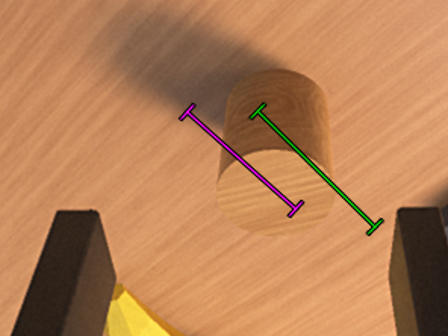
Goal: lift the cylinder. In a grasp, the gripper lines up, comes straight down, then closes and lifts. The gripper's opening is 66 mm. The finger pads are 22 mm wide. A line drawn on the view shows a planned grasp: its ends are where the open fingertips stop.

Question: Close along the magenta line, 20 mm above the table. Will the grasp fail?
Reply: No
